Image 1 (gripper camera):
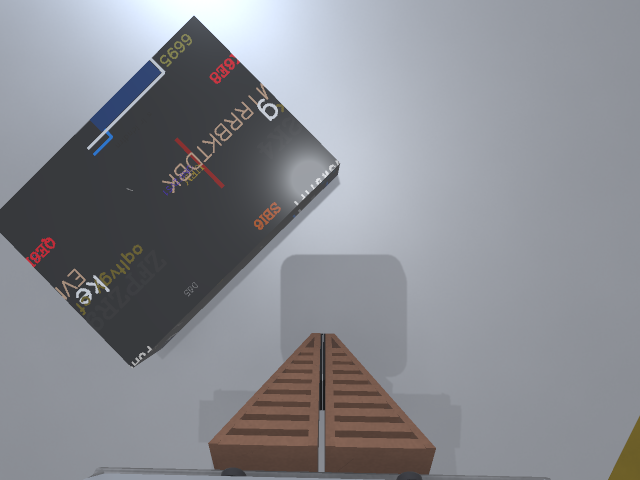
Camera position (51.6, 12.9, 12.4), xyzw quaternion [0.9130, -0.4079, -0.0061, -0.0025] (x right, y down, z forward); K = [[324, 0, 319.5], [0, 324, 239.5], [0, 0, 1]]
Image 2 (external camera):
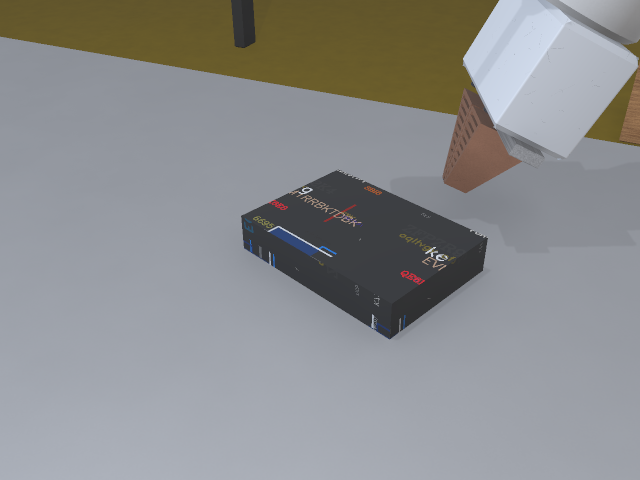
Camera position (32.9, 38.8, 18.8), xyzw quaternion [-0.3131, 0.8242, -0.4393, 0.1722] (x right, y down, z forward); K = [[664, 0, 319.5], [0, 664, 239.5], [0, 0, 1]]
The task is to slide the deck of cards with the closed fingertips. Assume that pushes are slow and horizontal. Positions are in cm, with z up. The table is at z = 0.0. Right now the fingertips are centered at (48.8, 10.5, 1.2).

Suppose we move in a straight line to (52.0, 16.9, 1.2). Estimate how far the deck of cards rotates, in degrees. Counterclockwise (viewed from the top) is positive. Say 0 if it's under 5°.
30

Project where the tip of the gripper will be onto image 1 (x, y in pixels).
(247, 155)

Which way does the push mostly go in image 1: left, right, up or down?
up

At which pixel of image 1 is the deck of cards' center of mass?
(176, 196)
